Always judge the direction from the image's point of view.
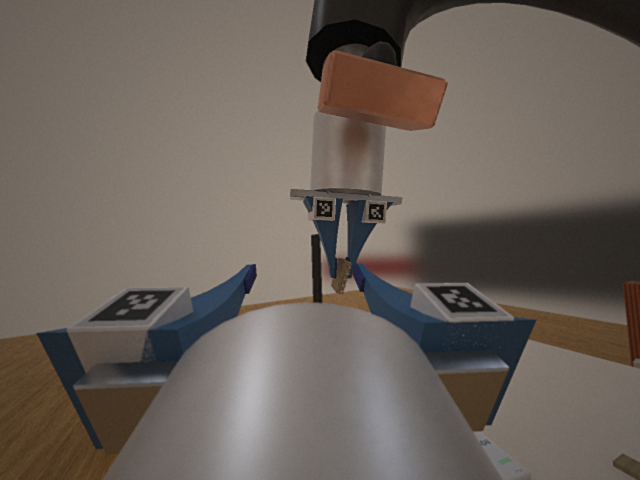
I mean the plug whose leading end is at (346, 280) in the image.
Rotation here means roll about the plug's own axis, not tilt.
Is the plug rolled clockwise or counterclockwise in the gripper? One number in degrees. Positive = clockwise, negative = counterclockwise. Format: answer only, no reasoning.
12.7
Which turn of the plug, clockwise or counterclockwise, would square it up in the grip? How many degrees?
Counterclockwise, 12.7°
